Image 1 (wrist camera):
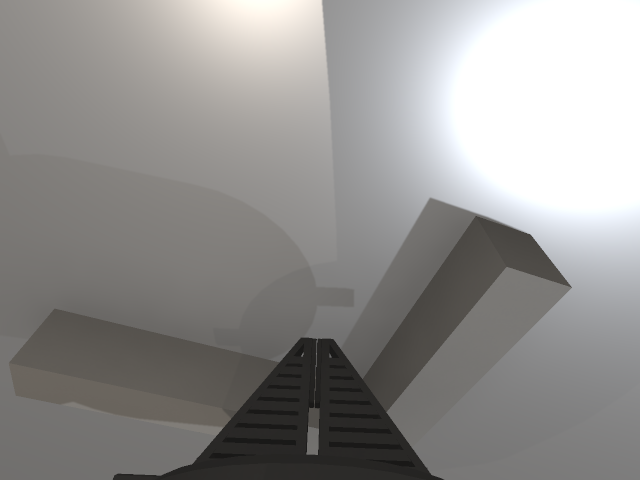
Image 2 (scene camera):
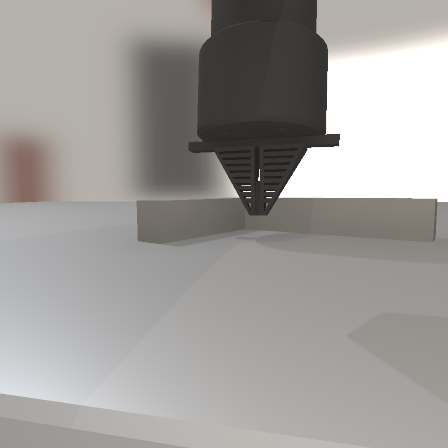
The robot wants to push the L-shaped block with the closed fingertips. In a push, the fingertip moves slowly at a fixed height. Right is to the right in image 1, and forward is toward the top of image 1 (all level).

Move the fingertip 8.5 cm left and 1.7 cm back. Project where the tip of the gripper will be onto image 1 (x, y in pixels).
(88, 366)

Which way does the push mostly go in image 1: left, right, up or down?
left

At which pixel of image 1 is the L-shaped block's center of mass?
(303, 377)

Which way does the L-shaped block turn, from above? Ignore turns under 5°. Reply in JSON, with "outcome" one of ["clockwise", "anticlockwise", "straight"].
{"outcome": "anticlockwise"}
